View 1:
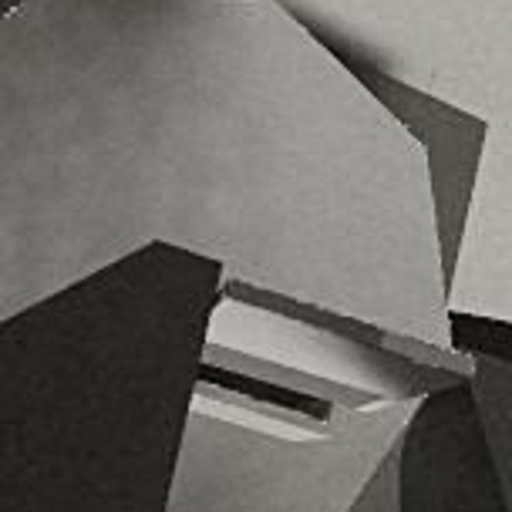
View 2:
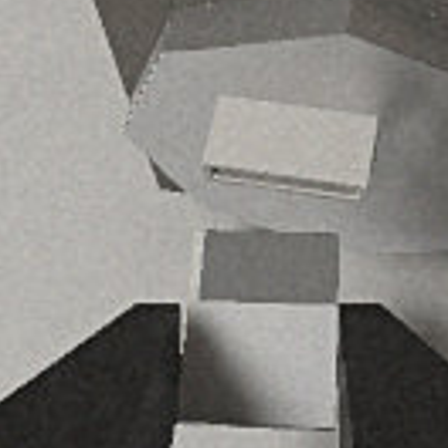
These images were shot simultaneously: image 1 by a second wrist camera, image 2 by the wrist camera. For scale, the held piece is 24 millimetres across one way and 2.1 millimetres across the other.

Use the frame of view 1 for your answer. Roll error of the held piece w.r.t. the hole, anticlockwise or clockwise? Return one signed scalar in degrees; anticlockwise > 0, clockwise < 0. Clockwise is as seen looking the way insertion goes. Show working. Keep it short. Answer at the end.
Across its leading end, its midline runs from (176, 344) to (368, 404)
Matched to the hole, that would run from (176, 344) to (368, 404)
So it's rolled about 0°
Answer: 0
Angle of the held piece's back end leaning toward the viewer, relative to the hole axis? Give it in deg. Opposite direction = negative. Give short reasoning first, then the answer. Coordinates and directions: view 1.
Leading end at (274, 375)
30 mm back along its center line: (348, 333)
If it were straight, that would be at (388, 344)
The difference has a component of 33.9 px toward the viewer
At about 9.77 px/mm, that's 33.9 / 9.77 = 3.5 mm
Its back end leans asin(3.5 / 30) = 7° that way, so its leading end points away from the viewer
Answer: 7
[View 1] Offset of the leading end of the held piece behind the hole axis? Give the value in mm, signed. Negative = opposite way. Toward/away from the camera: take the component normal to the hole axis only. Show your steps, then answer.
View 1: leading end at (274, 375), hole at (240, 379)
View 2: leading end at (268, 233), hole at (284, 183)
Let g be the gap along the axis, d the offset away from view 1's camera, and s the offset downward in view 1
s ≈ 0.6 mm
In view 1 it looks 4.0 mm out along the axis: 0.33 g + 0.95 d - 0.01 s = 4.0
In view 2 it looks 8.7 mm out along the axis: 0.9 g + 0.27 d - 0.33 s = 8.7
Solving: g = 9.6 mm, d = 0.9 mm
Answer: 0.9
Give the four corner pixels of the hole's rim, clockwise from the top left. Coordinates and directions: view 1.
(150, 336), (331, 397), (325, 420), (142, 360)
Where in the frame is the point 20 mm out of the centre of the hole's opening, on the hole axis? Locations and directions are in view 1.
(299, 363)
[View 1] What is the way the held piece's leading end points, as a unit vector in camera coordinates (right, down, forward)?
[-0.32, 0.26, 0.91]
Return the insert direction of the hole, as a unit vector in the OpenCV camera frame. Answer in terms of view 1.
[-0.44, 0.22, 0.87]
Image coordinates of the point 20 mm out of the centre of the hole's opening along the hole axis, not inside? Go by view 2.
(262, 292)
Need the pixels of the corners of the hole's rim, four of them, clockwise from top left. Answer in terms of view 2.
(212, 169), (357, 190), (356, 198), (214, 177)
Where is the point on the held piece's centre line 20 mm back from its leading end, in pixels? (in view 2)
(260, 349)
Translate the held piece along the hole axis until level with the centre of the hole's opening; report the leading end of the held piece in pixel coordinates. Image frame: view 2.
(278, 183)
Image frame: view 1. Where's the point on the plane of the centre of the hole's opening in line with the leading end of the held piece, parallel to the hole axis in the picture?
(248, 382)
